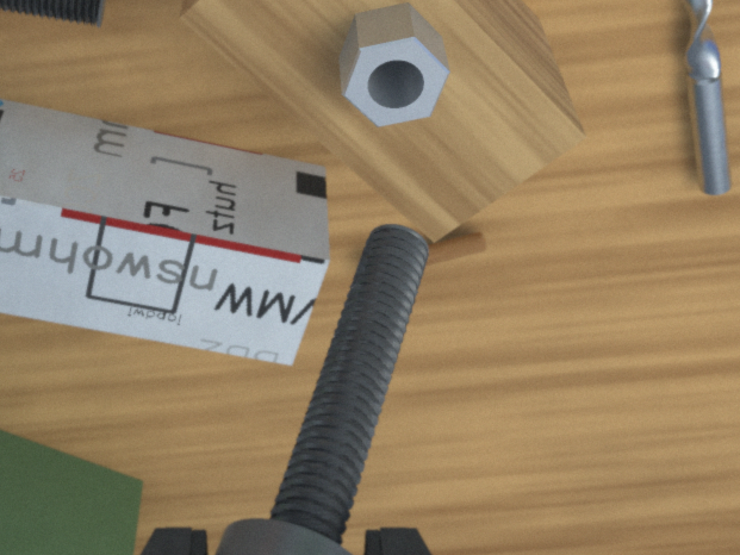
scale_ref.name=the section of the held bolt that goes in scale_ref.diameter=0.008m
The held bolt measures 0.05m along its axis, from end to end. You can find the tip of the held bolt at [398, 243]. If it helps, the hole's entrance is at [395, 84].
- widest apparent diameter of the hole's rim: 57 px
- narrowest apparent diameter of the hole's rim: 48 px
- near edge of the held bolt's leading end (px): [394, 222]
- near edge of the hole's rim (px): [392, 60]
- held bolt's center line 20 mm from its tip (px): [356, 373]
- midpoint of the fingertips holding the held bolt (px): [285, 551]
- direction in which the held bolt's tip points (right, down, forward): [0.31, -0.68, 0.67]
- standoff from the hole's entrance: 40.6 mm
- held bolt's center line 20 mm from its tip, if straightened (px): [413, 360]
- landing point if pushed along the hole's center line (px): [377, 76]

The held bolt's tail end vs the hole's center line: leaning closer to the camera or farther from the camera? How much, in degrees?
7° farther

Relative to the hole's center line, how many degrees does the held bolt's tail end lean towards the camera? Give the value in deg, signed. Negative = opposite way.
-7

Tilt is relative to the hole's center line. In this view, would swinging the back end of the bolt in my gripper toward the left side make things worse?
Yes

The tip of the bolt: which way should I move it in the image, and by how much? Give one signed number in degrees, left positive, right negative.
19°

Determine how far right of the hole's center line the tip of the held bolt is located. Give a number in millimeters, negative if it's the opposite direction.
-2.6

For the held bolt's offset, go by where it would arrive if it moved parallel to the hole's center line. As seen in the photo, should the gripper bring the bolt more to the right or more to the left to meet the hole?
It should bring it more to the right.

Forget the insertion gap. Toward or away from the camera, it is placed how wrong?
Too much toward the camera

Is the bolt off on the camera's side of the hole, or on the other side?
the camera's side
